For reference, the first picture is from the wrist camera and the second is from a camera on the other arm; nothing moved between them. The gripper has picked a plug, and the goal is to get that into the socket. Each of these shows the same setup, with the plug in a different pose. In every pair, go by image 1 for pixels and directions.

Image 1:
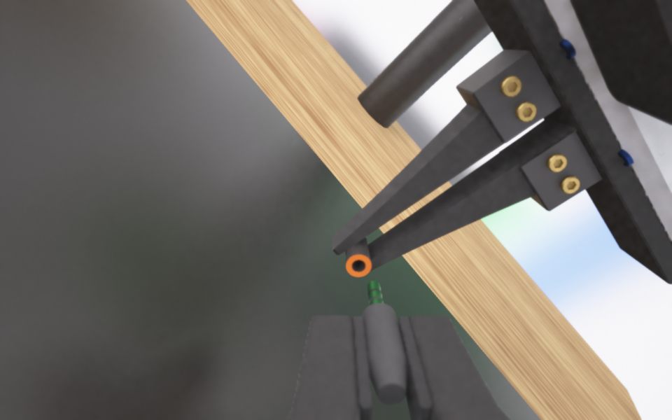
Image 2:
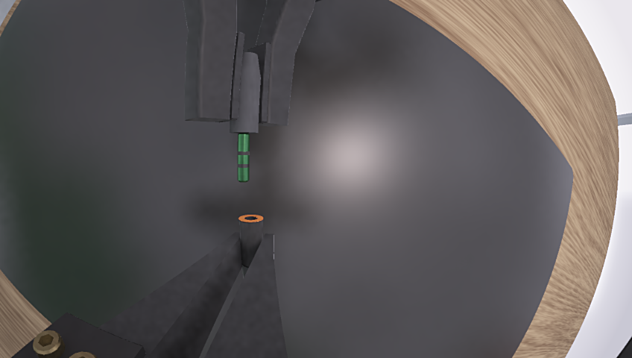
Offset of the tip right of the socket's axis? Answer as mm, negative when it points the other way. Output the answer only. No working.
3
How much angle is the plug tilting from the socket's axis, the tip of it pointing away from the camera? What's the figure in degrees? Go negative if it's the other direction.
0
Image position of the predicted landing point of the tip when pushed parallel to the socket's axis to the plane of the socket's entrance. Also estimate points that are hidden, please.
[369, 263]

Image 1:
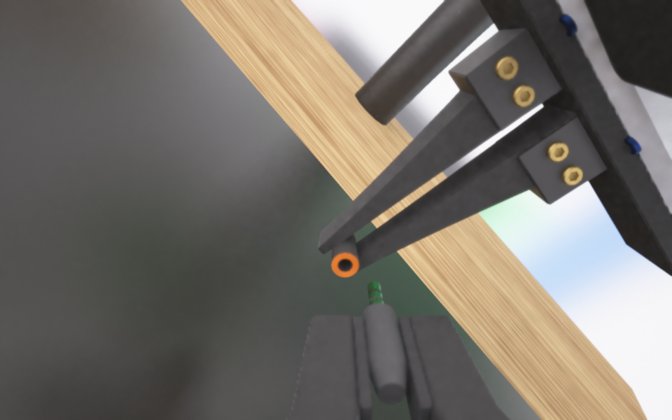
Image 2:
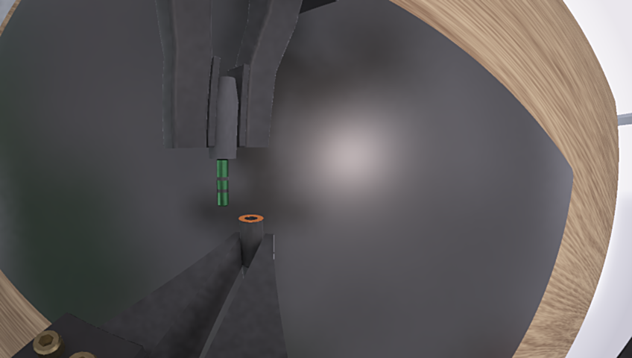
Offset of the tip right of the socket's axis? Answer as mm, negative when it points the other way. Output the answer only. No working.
7
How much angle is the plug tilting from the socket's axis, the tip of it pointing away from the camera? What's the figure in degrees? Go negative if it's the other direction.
0
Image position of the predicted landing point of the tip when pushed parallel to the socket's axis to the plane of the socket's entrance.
[372, 276]

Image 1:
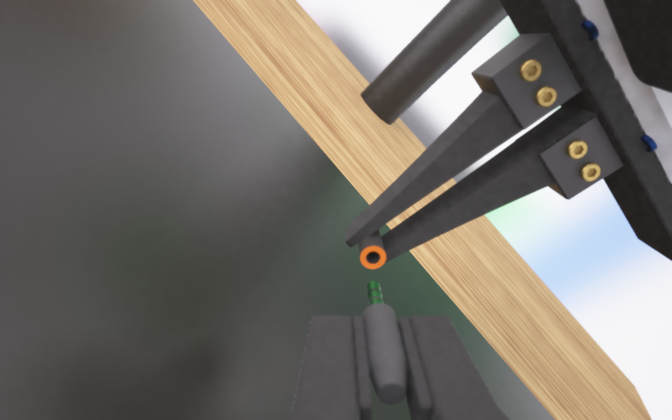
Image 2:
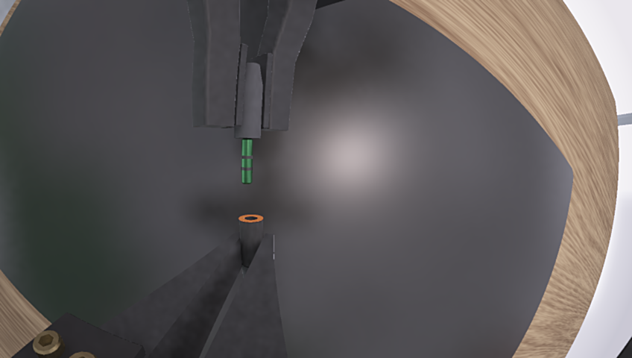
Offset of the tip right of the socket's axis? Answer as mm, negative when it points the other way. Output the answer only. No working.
-1
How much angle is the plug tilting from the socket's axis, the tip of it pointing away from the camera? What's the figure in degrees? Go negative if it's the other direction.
0
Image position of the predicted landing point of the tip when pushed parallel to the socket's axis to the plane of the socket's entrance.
[370, 265]

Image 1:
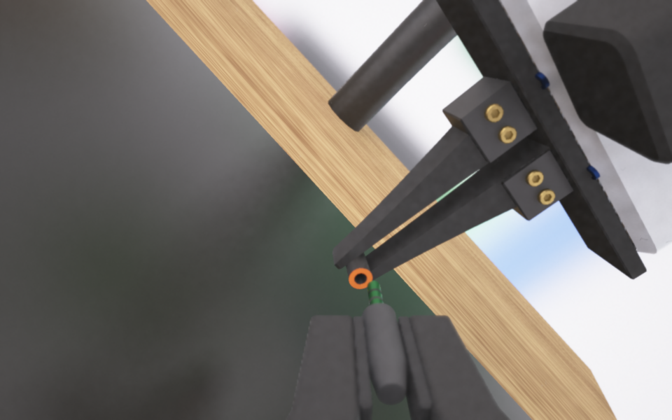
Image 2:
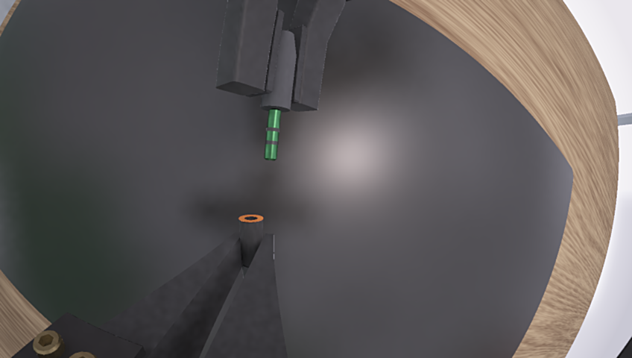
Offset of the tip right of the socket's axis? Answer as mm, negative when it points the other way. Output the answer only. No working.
3
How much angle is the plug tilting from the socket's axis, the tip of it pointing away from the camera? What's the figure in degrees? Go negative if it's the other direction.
1
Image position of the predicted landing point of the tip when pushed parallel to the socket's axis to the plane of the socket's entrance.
[362, 253]
